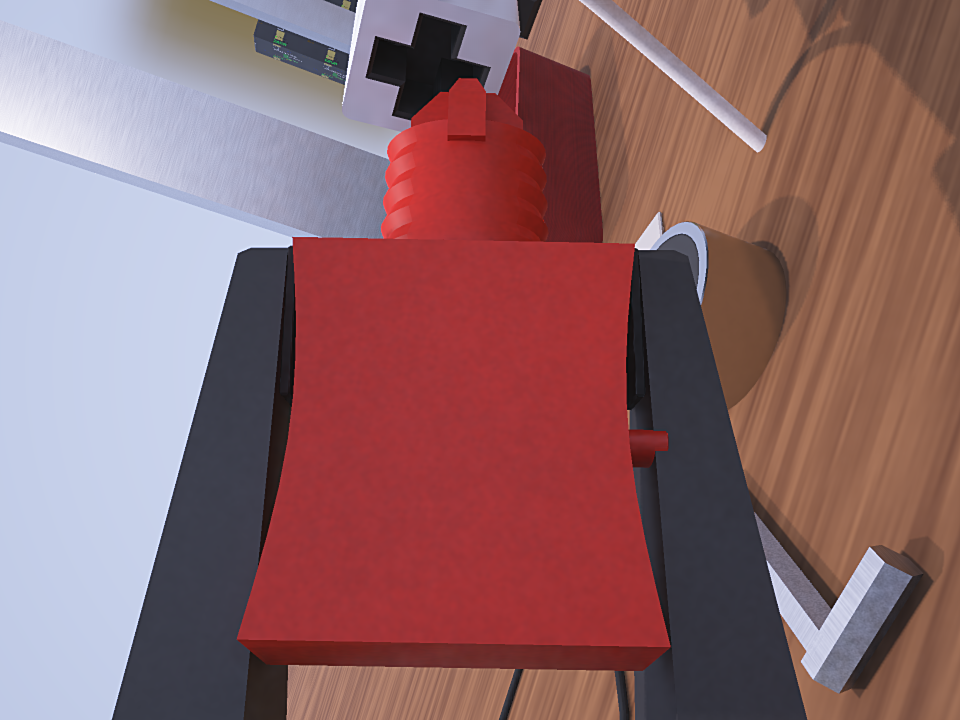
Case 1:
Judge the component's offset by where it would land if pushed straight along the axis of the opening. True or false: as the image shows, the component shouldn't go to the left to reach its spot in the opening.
False
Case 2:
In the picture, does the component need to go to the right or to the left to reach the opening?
It needs to go to the left.
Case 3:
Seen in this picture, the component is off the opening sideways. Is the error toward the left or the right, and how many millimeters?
Toward the right, 5 mm
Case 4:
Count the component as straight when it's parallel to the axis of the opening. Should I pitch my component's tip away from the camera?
Yes.
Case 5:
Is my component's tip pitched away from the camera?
No.
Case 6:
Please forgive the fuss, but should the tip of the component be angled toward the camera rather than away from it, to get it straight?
No
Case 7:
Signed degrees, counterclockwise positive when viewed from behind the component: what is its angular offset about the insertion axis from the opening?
+16.3
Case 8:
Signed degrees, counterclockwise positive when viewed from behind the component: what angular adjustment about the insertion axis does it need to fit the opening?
-16.3
